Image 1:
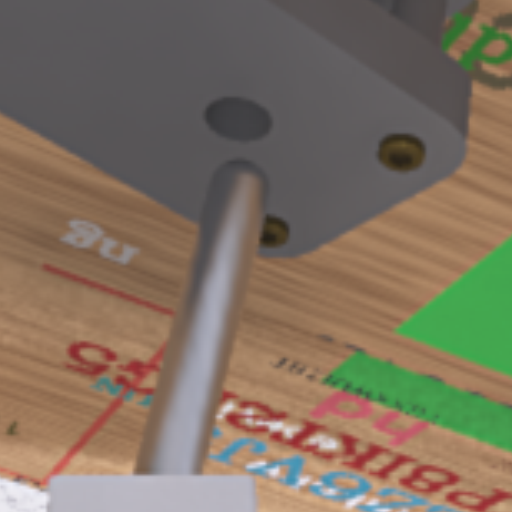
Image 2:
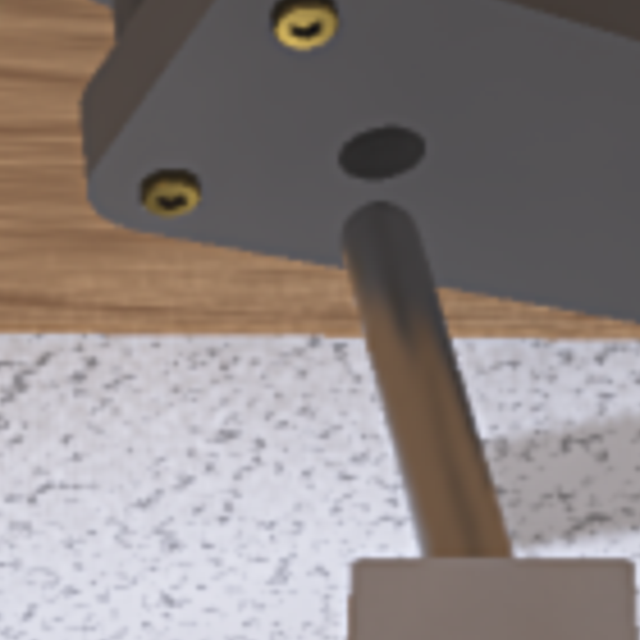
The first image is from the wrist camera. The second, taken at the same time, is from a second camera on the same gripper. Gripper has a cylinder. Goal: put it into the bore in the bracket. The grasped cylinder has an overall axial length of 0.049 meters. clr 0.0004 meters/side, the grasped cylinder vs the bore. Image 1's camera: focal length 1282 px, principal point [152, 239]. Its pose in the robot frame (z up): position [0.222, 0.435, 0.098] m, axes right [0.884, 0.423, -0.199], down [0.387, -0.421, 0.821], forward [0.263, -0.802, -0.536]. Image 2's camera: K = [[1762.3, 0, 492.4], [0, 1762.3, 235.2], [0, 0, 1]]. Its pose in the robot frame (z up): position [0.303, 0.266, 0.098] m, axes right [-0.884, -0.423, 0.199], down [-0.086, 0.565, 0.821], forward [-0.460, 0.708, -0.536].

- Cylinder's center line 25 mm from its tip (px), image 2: [460, 530]
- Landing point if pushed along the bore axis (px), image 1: [254, 122]
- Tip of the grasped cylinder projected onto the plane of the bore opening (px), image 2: [361, 157]
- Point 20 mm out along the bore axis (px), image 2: [435, 409]

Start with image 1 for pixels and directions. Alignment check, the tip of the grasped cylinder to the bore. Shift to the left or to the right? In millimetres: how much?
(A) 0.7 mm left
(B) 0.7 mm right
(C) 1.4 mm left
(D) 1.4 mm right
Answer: C
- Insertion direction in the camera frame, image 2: [-0.20, -0.82, 0.54]
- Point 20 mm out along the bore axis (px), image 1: [197, 314]
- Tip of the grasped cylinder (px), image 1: [245, 164]

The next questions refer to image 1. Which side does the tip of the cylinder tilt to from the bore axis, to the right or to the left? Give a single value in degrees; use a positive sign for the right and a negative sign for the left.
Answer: 2
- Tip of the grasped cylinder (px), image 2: [372, 212]
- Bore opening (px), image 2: [382, 153]

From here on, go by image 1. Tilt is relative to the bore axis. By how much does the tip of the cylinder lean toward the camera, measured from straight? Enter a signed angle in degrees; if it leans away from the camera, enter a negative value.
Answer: 7°
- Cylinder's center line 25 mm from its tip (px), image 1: [176, 438]
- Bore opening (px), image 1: [238, 119]

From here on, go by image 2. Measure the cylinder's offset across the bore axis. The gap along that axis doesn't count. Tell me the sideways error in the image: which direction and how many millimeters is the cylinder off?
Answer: Left, 1.4 mm

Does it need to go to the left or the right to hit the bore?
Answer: right
